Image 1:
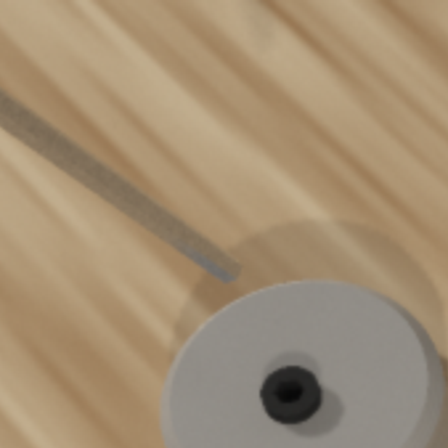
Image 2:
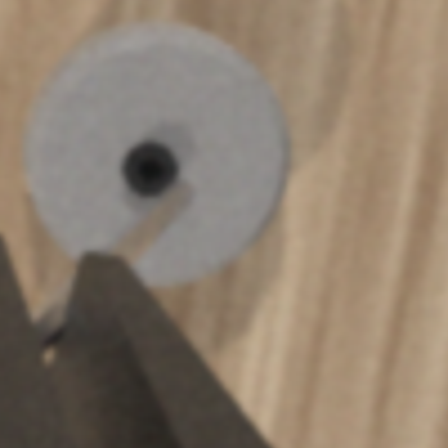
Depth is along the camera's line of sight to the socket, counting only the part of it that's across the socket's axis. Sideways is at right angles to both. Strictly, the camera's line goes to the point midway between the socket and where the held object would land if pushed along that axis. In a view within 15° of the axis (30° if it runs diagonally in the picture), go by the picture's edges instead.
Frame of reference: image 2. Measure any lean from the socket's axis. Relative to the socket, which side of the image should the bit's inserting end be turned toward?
Left
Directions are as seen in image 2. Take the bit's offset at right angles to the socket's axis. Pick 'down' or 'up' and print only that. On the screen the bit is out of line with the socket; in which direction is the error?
up
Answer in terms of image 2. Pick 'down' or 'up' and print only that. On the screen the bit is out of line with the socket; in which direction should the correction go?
down
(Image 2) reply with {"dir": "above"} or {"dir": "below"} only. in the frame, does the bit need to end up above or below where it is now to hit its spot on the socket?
{"dir": "below"}
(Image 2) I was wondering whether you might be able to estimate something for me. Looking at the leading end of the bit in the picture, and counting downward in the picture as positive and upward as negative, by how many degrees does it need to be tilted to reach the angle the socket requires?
-4°
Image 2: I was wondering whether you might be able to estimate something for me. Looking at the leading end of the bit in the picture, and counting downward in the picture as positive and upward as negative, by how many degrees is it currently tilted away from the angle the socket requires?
+4°
